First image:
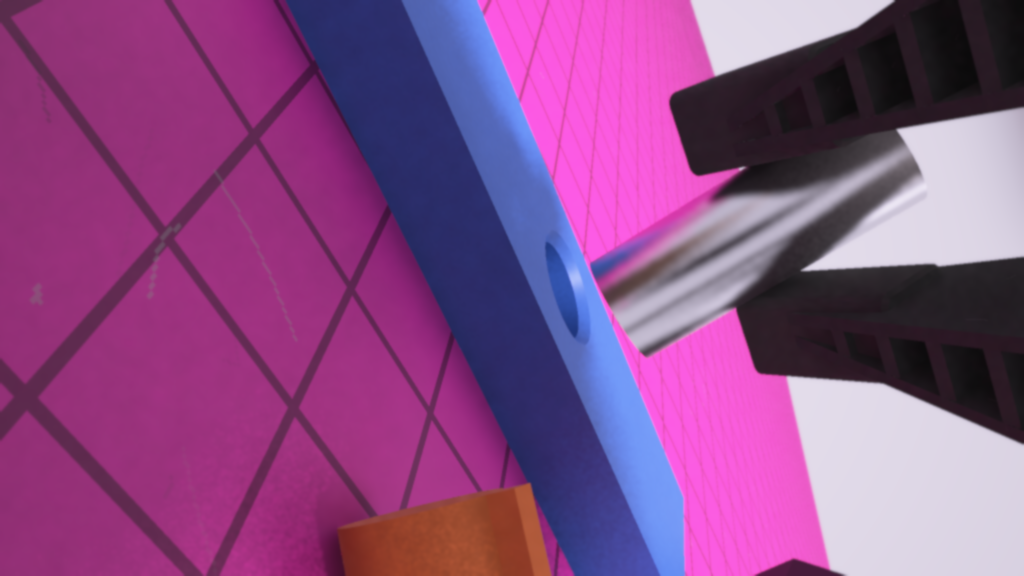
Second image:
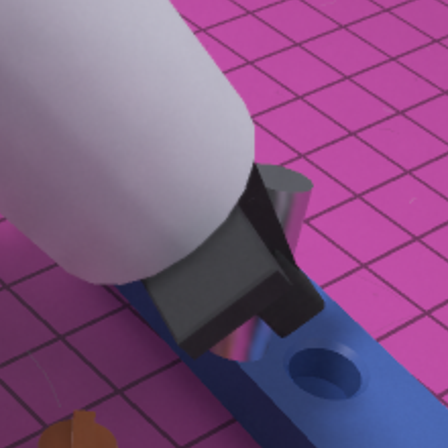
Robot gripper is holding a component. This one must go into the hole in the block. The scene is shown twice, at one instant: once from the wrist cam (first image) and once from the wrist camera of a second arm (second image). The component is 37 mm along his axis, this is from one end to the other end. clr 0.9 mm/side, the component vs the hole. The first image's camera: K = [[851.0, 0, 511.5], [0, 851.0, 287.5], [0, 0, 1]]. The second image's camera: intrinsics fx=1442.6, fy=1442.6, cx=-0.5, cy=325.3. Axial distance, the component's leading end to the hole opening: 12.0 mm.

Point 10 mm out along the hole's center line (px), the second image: (338, 335)
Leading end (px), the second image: (233, 344)
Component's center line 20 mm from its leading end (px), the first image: (760, 226)
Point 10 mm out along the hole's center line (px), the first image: (628, 269)
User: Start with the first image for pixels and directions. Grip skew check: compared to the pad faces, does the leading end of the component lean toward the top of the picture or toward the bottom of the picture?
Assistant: Down
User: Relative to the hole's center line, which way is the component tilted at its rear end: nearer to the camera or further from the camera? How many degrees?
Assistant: 5° further
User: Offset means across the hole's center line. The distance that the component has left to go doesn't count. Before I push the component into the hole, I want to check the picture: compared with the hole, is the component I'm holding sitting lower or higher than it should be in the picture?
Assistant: lower
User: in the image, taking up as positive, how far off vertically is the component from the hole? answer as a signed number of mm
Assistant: -5 mm
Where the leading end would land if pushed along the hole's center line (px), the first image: (532, 334)
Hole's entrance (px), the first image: (568, 287)
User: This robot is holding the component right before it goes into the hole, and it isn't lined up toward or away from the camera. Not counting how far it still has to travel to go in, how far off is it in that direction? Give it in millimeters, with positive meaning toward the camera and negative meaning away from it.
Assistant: +24 mm
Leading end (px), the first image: (619, 310)
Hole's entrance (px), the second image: (326, 368)
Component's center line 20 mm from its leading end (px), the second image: (256, 257)
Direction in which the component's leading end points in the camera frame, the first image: [-0.83, 0.52, 0.21]
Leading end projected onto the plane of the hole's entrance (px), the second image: (221, 385)
